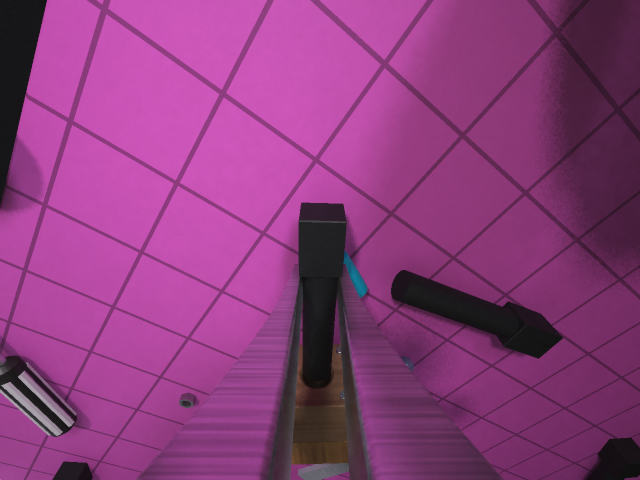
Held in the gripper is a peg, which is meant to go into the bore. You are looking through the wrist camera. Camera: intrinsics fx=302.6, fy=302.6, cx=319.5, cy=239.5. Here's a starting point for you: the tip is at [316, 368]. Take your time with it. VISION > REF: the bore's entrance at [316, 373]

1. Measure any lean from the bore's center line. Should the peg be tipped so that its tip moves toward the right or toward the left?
Its tip should move toward the right.
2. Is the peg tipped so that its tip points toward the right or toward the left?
Its tip points toward the left.
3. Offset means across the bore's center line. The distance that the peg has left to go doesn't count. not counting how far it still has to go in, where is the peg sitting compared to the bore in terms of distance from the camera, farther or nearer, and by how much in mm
farther, 1.0 mm
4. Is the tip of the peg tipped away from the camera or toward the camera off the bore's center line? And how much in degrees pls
Toward, 0.5°
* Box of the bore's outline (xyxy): [302, 360, 331, 386]
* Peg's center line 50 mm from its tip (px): [319, 302]
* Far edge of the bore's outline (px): [316, 360]
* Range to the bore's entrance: 19.3 cm
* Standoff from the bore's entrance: 2.7 mm
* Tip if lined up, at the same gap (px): [316, 370]
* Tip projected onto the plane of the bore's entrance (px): [316, 371]
